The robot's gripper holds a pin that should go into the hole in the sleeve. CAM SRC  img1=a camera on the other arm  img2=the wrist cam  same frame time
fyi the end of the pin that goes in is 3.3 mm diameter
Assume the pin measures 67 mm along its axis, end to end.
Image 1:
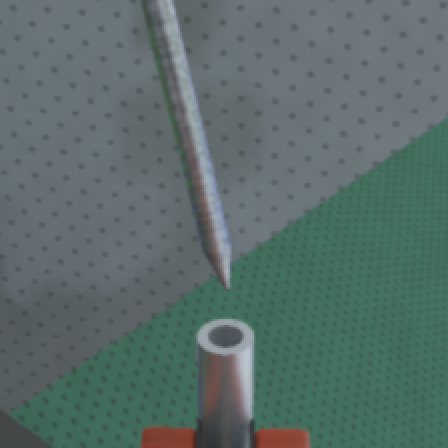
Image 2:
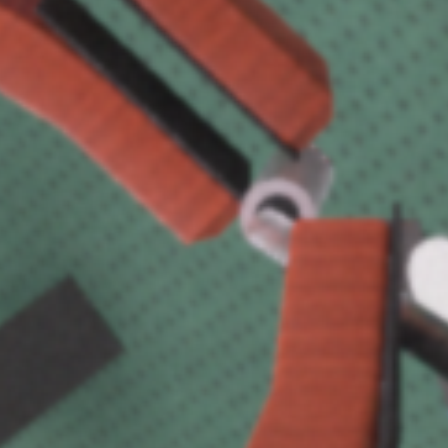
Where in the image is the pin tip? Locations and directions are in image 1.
(226, 287)
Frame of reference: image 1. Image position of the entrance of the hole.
(225, 336)
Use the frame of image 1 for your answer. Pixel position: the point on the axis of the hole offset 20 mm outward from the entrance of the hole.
(225, 192)
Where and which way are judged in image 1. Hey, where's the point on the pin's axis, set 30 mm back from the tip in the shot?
(163, 29)
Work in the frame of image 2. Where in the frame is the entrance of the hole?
(277, 216)
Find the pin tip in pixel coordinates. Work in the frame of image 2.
(253, 219)
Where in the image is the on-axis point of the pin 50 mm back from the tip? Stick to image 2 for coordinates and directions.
(429, 338)
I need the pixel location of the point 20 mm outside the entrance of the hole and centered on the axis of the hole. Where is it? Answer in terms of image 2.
(257, 256)
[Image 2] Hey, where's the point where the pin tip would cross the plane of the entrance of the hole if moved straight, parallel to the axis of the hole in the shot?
(262, 204)
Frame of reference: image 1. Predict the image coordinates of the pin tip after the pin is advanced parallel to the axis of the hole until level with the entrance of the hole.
(226, 346)
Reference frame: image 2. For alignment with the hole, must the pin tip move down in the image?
yes
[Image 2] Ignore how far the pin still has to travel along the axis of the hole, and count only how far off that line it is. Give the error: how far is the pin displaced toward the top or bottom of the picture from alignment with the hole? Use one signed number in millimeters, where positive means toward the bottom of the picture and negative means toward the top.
-1.1 mm
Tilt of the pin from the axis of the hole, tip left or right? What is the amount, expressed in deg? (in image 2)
left, 18 deg
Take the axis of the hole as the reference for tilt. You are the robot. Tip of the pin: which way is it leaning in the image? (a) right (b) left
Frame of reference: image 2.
b
